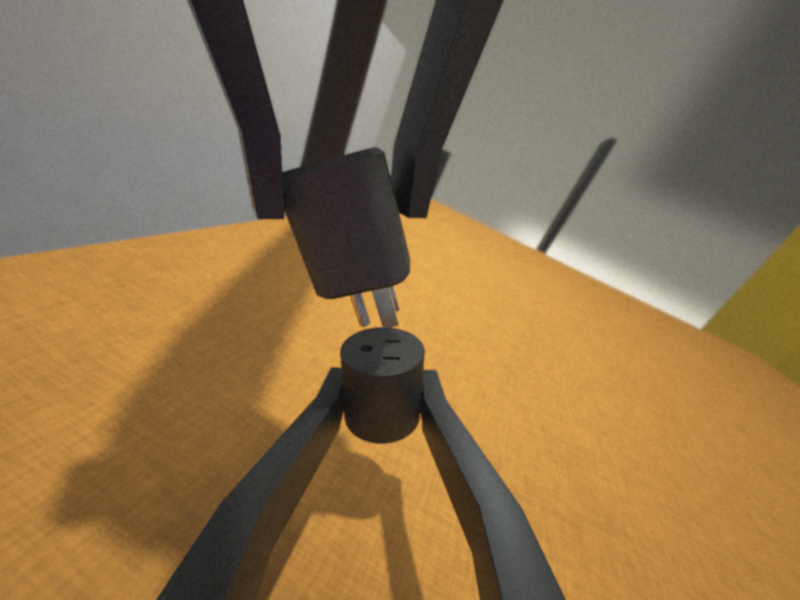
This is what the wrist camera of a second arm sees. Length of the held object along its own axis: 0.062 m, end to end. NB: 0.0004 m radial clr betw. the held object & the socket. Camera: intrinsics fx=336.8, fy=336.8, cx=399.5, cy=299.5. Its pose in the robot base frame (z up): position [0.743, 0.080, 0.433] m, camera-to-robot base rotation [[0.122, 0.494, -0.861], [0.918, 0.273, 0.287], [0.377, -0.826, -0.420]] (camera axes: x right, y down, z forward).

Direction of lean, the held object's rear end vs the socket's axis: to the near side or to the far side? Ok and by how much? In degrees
2° to the far side
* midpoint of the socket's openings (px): (380, 348)
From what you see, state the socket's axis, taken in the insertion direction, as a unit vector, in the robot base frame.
[0.06, 0.35, -0.94]
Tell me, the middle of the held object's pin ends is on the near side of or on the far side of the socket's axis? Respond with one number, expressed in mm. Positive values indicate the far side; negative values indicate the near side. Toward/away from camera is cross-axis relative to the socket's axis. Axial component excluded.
-3.6
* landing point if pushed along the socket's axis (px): (379, 353)
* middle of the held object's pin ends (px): (379, 321)
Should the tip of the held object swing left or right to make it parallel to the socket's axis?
left
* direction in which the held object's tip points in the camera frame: [0.24, 0.88, 0.40]
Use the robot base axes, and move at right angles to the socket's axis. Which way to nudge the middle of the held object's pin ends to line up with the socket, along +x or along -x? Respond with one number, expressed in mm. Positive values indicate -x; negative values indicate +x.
3.5
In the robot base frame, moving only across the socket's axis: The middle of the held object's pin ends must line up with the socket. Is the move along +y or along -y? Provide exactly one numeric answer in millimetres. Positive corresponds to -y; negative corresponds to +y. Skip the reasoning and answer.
-0.6
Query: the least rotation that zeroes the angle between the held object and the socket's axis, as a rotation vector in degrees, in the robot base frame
[-15, 3, 0]
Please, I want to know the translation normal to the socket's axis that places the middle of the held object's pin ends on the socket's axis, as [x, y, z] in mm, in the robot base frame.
[-3.5, 0.6, 0.0]
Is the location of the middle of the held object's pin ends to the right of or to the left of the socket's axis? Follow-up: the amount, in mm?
0.3 mm left
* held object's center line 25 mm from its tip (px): (361, 263)
